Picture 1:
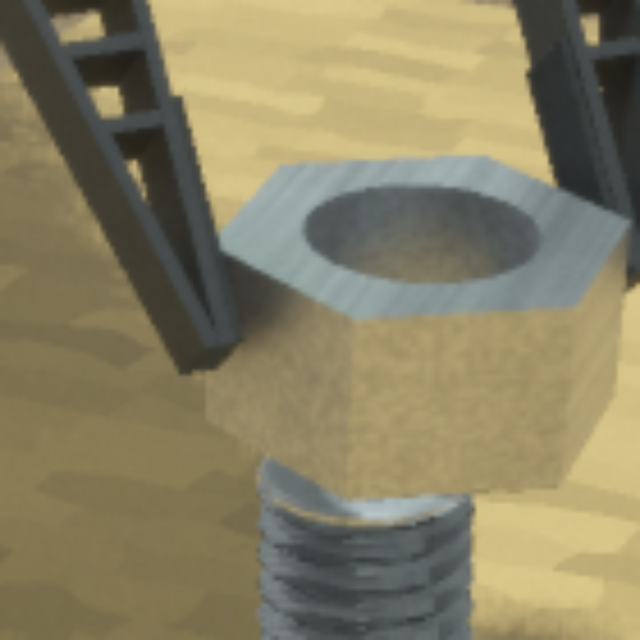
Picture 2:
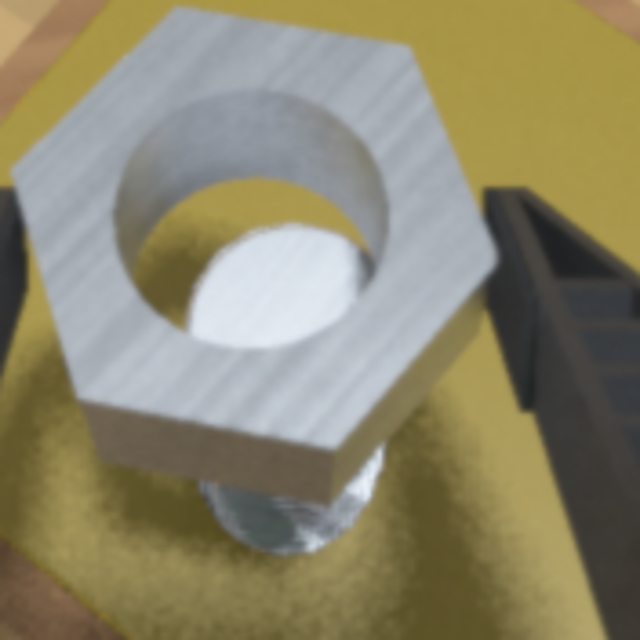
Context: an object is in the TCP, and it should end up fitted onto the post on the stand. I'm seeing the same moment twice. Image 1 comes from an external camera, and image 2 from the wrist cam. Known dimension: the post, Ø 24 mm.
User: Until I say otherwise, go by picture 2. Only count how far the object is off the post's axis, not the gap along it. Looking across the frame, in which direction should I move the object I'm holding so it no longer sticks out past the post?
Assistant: To the right.
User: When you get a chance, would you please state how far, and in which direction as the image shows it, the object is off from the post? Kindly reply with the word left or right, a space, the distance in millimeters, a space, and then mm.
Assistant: left 4.5 mm
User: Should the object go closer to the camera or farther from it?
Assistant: Closer
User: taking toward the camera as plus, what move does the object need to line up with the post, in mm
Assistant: +1.6 mm
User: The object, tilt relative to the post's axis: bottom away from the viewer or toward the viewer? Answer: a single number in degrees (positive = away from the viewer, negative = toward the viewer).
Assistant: -3
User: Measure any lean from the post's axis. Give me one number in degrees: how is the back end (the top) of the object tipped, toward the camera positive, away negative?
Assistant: -3°
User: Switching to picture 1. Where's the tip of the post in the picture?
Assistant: [366, 465]
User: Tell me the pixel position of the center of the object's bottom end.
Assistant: [411, 409]
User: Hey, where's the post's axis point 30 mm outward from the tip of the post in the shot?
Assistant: [368, 202]
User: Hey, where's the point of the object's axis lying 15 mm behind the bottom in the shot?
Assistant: [419, 280]
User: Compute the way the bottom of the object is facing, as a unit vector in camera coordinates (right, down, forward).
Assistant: [-0.02, 0.85, 0.52]
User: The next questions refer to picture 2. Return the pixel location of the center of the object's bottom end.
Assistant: [255, 292]
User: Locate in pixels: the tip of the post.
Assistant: [298, 330]
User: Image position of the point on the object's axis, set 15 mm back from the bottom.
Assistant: [252, 236]
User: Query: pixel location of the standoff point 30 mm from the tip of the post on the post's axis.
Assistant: [306, 232]
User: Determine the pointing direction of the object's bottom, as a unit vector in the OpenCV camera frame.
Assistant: [0.02, 0.47, 0.88]
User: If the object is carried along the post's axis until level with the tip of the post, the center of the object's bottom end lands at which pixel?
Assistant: [255, 312]
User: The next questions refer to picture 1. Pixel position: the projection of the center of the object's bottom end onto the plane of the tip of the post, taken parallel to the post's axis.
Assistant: [411, 465]
